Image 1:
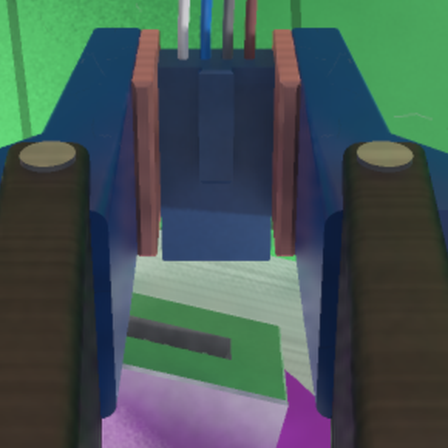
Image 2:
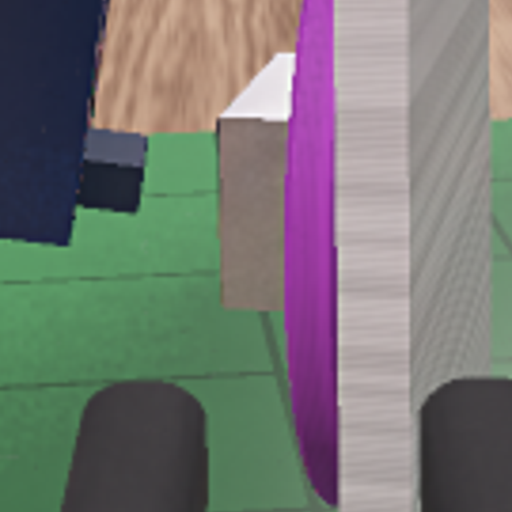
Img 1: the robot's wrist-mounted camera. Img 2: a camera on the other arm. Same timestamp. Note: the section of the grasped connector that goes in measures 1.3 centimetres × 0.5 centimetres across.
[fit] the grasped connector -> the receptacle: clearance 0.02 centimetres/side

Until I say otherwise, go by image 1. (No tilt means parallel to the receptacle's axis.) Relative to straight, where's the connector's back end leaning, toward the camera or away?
It's leaning toward the camera.

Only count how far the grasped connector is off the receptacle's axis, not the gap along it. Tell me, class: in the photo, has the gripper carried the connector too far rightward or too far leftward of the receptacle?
It has carried it too far rightward.

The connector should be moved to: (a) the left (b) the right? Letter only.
a

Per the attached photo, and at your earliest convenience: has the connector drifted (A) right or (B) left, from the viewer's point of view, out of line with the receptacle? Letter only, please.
A

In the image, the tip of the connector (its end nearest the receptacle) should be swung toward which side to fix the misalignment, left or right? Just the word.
left

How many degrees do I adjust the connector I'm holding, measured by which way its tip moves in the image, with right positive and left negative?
-13°

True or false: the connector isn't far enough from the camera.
False

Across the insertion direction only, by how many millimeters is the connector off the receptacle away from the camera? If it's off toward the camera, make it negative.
+1.3 mm

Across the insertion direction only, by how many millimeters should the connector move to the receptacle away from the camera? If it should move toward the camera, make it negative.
-1.3 mm
